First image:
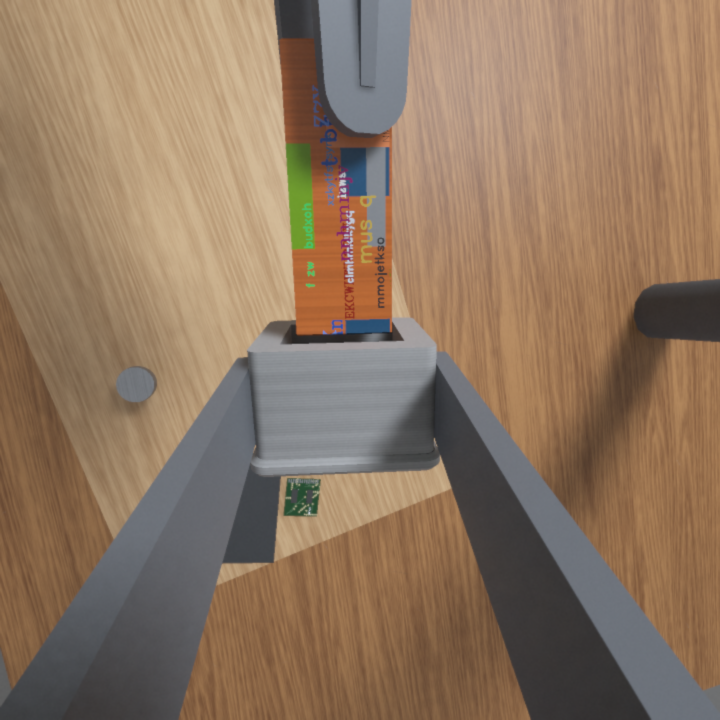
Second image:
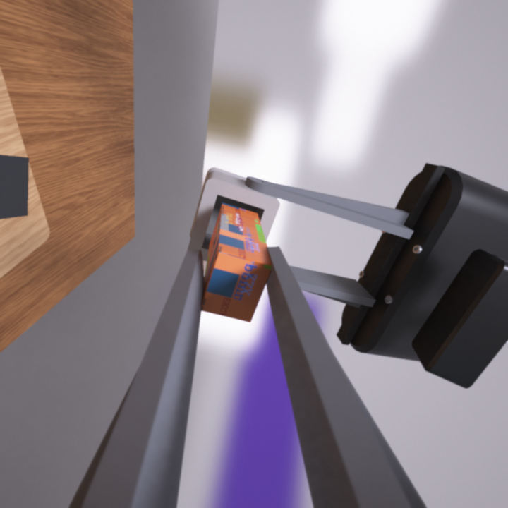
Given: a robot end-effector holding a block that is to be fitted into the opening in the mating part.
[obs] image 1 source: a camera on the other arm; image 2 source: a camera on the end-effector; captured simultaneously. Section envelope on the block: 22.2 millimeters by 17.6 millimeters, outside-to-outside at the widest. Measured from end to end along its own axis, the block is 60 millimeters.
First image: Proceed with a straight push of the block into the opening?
Yes. It's lined up and straight, so guide it straight in.
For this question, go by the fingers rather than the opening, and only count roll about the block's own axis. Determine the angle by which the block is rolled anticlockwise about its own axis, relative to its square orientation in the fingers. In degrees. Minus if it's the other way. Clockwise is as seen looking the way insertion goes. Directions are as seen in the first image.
-20
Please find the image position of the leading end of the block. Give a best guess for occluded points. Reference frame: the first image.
(344, 327)
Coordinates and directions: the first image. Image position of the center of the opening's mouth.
(342, 331)
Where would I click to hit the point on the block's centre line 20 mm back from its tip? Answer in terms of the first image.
(341, 245)
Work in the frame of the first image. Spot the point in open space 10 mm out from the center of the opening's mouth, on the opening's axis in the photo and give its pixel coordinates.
(341, 292)
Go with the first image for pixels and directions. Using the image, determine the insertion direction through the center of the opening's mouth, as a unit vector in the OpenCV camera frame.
[0.02, 0.96, 0.27]
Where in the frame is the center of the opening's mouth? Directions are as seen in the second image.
(232, 229)
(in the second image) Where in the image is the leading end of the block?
(233, 228)
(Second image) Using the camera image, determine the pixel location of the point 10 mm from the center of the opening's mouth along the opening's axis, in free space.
(232, 235)
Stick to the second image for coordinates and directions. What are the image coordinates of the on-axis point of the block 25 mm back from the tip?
(233, 247)
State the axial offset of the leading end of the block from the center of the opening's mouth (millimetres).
1
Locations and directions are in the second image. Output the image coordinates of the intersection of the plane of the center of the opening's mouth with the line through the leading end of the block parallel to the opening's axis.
(233, 228)
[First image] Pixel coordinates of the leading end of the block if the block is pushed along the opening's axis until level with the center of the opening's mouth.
(344, 331)
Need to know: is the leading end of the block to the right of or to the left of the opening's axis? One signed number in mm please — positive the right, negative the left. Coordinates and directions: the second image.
0
